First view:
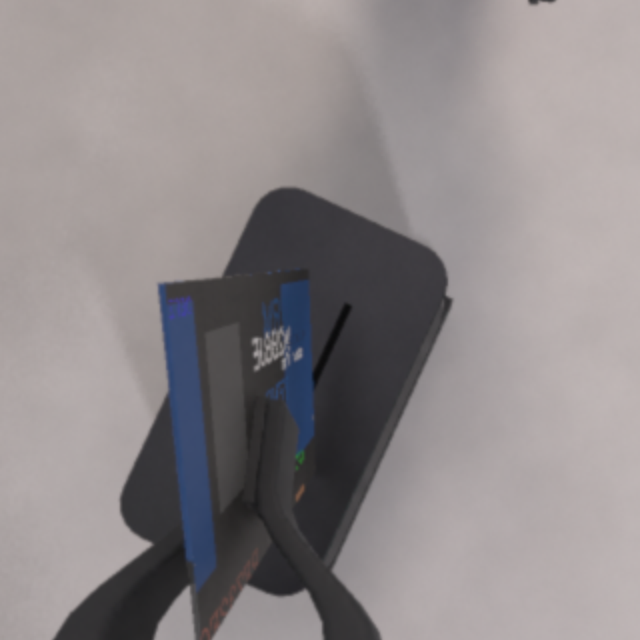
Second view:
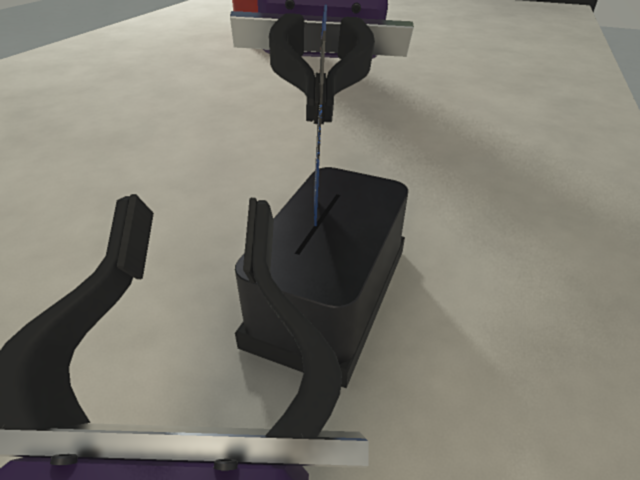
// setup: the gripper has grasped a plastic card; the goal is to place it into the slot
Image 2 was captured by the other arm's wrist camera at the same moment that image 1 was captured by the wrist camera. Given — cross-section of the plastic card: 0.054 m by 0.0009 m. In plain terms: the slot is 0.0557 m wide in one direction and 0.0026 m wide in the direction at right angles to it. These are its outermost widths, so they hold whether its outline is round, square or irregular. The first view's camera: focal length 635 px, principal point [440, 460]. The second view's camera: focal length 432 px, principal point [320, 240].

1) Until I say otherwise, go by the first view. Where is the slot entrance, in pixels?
[308, 393]

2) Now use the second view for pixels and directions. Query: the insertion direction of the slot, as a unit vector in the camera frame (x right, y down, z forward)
[0.00, 0.78, 0.63]

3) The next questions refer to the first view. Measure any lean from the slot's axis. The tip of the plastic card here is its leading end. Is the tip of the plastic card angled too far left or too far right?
Too far right

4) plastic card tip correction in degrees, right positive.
-3

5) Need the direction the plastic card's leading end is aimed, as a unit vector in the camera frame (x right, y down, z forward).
[0.01, -0.31, 0.95]

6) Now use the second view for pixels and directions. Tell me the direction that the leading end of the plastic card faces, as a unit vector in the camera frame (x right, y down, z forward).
[-0.05, 0.94, 0.34]

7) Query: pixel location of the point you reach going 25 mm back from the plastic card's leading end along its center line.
[317, 158]

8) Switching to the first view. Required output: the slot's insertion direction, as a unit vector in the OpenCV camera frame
[-0.04, 0.02, 1.00]

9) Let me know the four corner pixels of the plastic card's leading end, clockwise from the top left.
[305, 274], [308, 274], [315, 465], [312, 465]

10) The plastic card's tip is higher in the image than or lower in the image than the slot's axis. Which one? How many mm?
4 mm higher

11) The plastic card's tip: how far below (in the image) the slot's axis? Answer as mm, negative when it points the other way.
-4

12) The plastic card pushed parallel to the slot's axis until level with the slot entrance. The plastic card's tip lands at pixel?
[316, 380]

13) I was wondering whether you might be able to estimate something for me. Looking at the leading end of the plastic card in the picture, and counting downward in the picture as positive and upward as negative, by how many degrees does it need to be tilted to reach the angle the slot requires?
+19°

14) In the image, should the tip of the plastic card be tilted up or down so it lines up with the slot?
down

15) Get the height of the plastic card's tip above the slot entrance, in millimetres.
10

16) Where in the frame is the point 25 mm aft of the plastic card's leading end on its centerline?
[288, 394]

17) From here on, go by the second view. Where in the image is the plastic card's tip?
[315, 209]

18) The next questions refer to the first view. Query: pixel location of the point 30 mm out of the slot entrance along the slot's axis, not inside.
[287, 376]

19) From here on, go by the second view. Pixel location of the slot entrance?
[319, 221]

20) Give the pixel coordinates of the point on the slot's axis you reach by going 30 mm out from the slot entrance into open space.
[319, 170]

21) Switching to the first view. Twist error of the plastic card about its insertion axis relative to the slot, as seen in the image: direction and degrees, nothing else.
counterclockwise 23°

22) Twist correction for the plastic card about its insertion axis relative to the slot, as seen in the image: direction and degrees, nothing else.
clockwise 23°

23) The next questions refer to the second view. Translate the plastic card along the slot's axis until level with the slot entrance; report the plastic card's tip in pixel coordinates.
[315, 226]

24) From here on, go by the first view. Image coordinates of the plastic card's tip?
[310, 374]

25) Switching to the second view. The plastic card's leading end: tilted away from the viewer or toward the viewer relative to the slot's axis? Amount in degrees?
19° toward

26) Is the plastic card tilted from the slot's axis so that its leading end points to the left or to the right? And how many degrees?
3° left

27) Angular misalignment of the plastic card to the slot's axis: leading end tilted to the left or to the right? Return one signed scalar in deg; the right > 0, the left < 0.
-3
